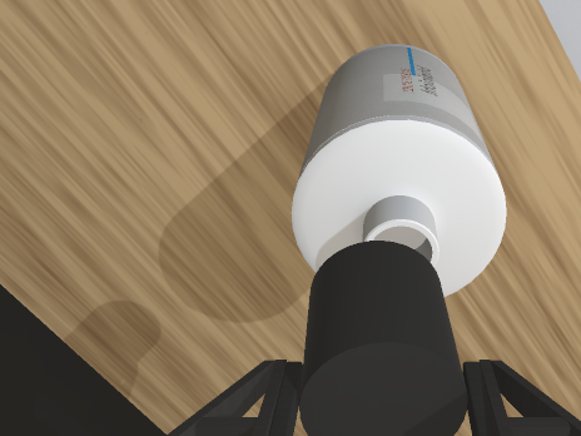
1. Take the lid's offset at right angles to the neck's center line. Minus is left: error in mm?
-5 mm

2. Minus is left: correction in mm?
5 mm

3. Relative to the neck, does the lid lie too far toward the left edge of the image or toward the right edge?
It lies too far toward the left edge.

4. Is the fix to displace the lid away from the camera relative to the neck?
Yes

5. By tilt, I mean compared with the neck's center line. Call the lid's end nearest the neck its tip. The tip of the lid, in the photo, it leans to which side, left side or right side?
left

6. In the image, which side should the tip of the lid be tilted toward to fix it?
Right
